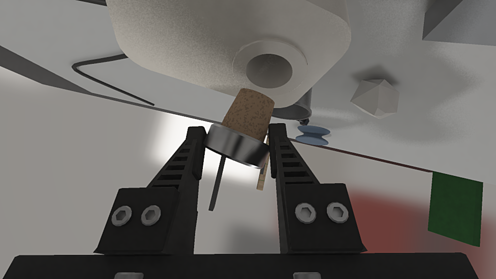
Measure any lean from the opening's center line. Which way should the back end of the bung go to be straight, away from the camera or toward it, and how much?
Toward the camera, 23 degrees.
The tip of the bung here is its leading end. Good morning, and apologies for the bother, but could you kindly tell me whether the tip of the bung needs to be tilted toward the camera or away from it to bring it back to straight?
Away
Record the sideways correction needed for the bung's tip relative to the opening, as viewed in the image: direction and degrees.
Left, 16°
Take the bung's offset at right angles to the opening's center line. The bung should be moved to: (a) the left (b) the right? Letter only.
b
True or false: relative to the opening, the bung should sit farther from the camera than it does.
False
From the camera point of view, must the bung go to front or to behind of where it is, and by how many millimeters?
To front, 4.7 mm
